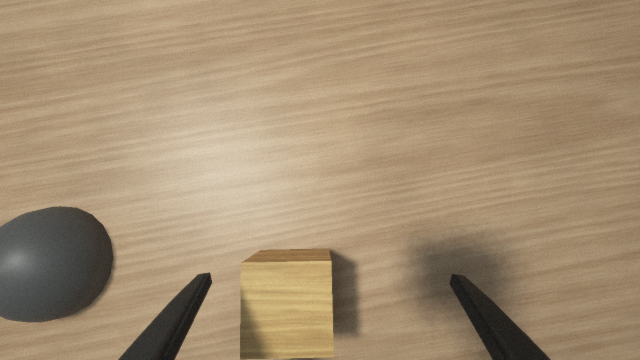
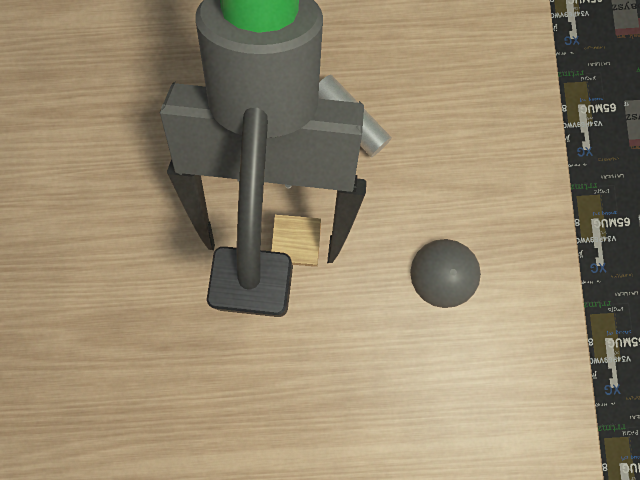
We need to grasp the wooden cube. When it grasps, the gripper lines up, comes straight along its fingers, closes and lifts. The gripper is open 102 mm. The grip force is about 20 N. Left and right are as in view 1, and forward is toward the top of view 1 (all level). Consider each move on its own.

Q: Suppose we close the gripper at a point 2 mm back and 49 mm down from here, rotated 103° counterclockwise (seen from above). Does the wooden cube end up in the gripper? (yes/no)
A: no

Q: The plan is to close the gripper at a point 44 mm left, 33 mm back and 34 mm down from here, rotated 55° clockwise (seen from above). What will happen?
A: A finger catches its edge, and pushes it aside.

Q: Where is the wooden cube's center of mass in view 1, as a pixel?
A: (291, 295)

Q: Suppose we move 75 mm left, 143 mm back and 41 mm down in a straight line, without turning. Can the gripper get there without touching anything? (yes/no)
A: yes

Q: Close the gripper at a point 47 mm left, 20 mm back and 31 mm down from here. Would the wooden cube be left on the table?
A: No

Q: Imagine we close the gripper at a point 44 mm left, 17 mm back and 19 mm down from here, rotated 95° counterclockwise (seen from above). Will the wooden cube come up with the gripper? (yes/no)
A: yes

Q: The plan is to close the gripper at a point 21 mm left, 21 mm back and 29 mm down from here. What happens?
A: It's held firmly, and lifts cleanly.

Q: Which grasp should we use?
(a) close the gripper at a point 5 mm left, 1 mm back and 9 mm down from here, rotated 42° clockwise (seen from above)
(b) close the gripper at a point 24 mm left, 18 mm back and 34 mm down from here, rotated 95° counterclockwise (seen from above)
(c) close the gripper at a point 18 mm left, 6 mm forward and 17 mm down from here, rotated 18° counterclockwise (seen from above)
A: (b)

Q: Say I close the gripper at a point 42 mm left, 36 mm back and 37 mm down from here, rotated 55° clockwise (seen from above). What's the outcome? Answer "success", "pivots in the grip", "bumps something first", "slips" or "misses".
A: slips
